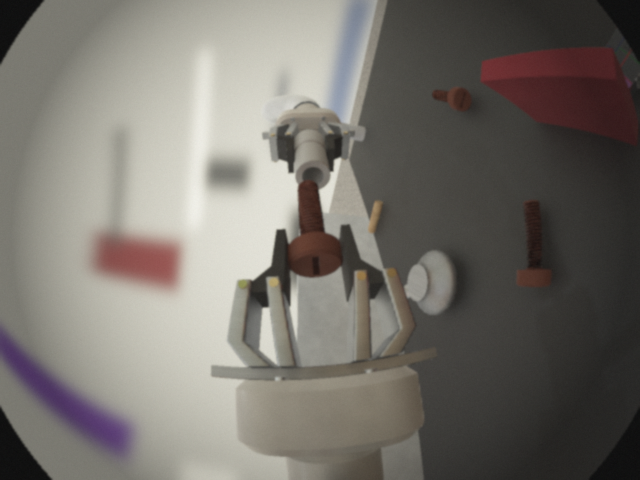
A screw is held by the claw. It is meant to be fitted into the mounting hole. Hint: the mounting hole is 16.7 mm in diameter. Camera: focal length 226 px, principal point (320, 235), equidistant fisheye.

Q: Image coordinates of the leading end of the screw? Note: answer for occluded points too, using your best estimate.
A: (307, 187)

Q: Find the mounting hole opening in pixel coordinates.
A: (312, 176)

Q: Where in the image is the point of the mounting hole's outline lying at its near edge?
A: (312, 166)

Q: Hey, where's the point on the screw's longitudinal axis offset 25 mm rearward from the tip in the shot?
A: (310, 213)

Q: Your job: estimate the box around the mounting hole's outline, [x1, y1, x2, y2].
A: [301, 166, 323, 185]

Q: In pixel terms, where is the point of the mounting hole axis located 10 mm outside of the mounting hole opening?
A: (313, 183)

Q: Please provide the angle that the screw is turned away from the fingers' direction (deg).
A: 1

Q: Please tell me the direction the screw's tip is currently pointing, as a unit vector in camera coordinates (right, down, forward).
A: [-0.11, -0.80, 0.60]

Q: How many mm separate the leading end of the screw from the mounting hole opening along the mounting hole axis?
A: 10 mm

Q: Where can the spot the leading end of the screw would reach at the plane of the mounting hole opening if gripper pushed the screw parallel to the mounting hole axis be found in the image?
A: (307, 180)

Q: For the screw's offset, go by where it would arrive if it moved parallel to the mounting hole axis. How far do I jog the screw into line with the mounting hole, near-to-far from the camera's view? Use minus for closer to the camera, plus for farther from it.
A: -3 mm

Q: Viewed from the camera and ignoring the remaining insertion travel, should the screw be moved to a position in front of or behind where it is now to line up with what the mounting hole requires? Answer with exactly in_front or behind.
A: in_front

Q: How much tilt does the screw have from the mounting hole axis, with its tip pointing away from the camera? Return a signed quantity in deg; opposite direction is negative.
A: -8

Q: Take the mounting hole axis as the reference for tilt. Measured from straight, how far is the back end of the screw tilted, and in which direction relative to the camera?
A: 8°, away from the camera

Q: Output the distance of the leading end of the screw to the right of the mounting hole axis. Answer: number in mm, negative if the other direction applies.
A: -4

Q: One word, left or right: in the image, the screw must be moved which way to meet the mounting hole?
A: right

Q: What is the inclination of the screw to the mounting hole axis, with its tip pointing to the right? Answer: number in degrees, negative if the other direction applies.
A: -1

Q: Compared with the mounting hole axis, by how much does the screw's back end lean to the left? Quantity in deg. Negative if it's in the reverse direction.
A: -1

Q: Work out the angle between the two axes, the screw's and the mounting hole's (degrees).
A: 8
